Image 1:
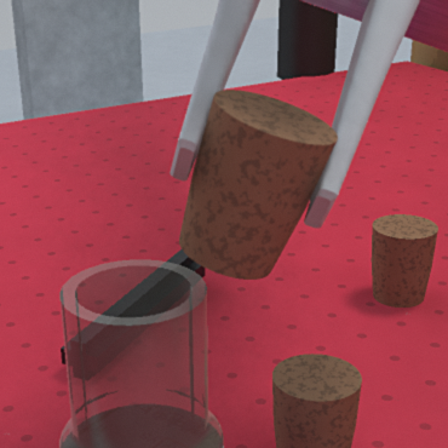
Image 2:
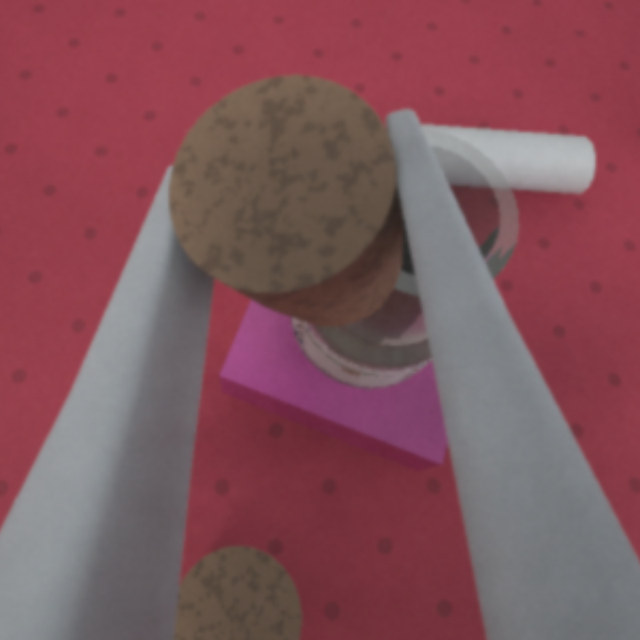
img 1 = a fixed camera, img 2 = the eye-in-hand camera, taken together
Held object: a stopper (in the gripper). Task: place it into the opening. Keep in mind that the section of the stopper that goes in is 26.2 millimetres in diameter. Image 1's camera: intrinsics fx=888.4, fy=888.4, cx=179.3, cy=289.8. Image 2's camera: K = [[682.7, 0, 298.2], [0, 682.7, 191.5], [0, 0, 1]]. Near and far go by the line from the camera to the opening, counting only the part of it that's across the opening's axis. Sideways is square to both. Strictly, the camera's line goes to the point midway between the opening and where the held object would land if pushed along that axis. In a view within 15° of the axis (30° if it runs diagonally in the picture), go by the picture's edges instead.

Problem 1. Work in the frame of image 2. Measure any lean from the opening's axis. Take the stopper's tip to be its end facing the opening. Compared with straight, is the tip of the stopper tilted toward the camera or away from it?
The tip is tilted 11.6° away from the camera.
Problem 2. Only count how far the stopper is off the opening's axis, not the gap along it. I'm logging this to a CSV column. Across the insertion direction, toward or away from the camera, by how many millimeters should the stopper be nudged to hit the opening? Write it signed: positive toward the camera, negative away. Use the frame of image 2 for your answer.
-19.1
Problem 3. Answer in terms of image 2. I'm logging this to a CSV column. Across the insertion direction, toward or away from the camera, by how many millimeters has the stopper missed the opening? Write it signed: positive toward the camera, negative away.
19.1
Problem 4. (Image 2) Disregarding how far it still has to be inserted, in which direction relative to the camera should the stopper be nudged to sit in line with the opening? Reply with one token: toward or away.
away
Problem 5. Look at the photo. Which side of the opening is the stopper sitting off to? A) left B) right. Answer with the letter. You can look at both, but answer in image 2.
A
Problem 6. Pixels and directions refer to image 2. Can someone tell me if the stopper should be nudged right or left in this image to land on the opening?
It should be nudged right.
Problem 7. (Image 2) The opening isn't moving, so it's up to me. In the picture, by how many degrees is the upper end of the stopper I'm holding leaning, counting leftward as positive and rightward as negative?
14.4°
